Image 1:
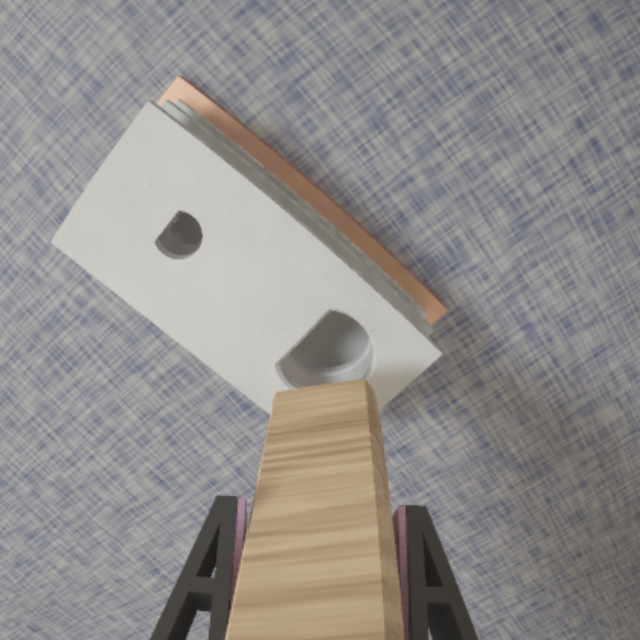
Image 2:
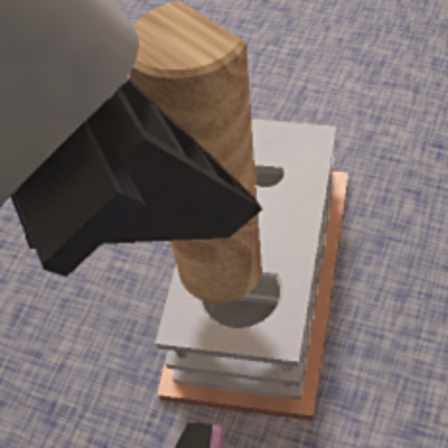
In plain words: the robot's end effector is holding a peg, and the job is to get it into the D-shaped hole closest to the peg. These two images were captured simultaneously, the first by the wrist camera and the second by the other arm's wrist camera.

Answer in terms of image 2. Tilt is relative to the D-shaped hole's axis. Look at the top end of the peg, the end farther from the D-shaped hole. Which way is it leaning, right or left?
Right

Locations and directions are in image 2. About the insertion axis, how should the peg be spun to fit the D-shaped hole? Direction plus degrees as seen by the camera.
CCW 37.1°

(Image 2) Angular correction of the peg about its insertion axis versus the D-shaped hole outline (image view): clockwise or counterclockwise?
counterclockwise

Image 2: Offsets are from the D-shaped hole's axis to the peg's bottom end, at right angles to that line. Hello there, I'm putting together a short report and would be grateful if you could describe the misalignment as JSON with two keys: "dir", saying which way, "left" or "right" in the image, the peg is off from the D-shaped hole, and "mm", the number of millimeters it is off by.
{"dir": "left", "mm": 4.8}

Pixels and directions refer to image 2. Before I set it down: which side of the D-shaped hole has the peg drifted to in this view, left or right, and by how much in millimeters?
Left, 4.8 millimeters

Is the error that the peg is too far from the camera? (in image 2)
No

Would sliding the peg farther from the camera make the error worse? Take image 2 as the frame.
No
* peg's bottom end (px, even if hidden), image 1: [325, 409]
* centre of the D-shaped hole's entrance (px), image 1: [325, 356]
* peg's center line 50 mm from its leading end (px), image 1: [320, 538]
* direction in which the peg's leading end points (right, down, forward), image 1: [0.10, -0.48, 0.87]
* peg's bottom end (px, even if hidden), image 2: [221, 268]
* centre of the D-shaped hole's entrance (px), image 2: [240, 291]
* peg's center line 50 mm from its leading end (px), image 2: [204, 164]
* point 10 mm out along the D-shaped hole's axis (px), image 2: [237, 276]
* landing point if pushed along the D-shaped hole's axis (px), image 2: [228, 300]
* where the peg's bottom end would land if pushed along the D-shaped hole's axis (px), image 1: [326, 373]
